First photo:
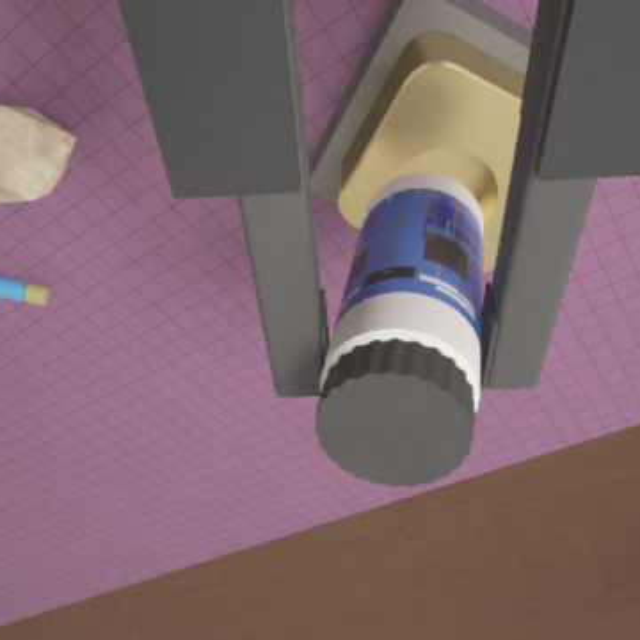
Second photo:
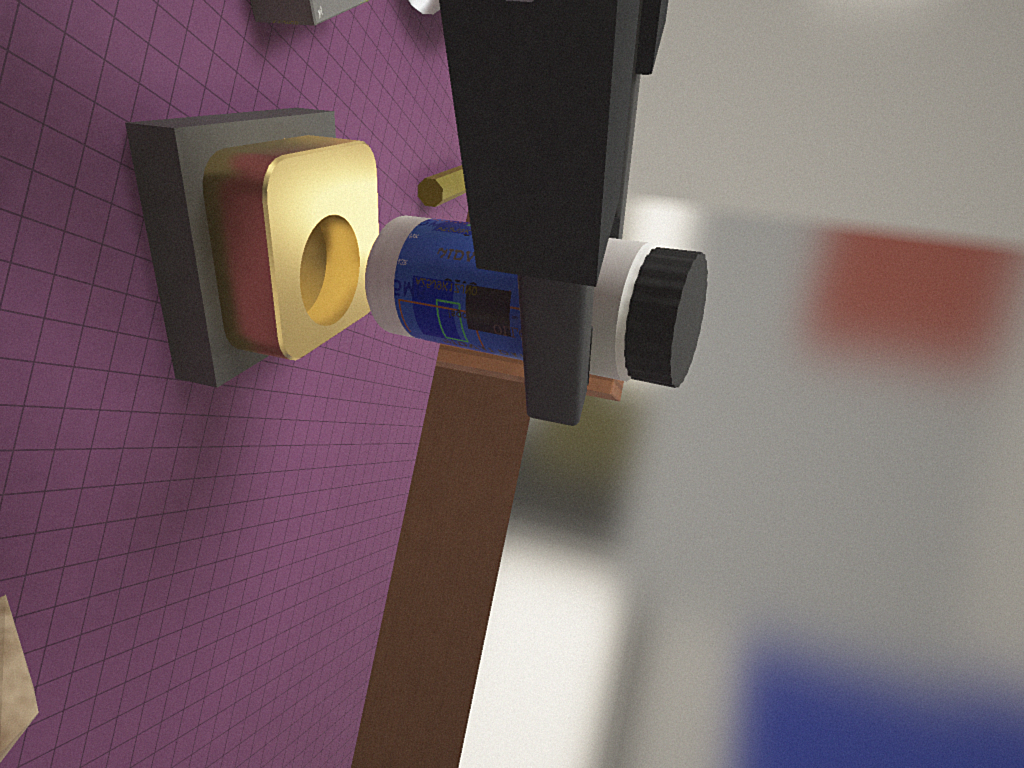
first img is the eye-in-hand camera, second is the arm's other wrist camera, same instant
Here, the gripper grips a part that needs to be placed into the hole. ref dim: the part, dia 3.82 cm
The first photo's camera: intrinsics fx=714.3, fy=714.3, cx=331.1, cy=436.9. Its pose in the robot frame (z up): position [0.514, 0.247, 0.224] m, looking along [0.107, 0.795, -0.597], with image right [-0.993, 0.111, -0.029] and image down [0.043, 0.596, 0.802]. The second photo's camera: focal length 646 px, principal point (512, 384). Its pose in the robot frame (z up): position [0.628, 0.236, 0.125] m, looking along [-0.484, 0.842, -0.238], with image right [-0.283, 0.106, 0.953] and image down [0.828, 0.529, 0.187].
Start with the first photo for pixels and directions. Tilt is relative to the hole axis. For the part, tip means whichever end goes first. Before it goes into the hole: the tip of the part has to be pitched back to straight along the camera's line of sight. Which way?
Toward the lens

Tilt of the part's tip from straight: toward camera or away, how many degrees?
Away, 9°

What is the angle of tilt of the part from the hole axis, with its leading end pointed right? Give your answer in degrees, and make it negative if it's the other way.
6

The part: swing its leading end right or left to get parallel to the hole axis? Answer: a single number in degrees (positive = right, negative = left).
-6

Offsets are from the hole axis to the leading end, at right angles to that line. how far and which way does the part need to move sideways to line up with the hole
6.9 mm right

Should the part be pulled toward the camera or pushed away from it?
pushed
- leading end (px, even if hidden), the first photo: (423, 227)
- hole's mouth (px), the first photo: (441, 199)
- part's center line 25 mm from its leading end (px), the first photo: (416, 269)
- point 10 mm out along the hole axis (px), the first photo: (442, 216)
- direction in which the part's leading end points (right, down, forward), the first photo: [0.16, -0.70, 0.70]
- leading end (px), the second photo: (398, 275)
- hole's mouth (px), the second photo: (332, 271)
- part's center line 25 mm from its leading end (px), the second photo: (464, 285)
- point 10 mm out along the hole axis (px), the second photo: (356, 275)
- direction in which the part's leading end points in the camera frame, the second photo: [-0.89, -0.20, 0.42]
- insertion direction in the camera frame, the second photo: [-0.95, -0.19, 0.24]
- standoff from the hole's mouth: 0.0338 m
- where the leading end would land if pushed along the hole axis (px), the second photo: (308, 260)
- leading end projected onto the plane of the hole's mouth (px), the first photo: (418, 166)
